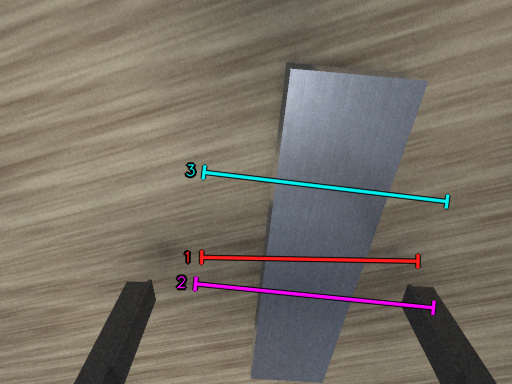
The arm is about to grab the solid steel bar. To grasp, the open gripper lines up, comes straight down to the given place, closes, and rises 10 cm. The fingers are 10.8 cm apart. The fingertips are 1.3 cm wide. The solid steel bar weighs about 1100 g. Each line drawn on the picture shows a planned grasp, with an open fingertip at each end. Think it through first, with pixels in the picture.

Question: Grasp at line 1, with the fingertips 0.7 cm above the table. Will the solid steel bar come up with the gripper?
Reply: Open fingertips: [201, 257] and [417, 261]
Way in: clear.
The fingers overlap it by 1.1 cm from their tips.
Width at the pads: 4.5 cm
Once gripped, the pads press on it head-on.
Weight: about 1100 g
Center of mass: [309, 262], 0.0 cm horizontally from the middle of where it's gripped
The pads can hold that.
Answer: Yes.
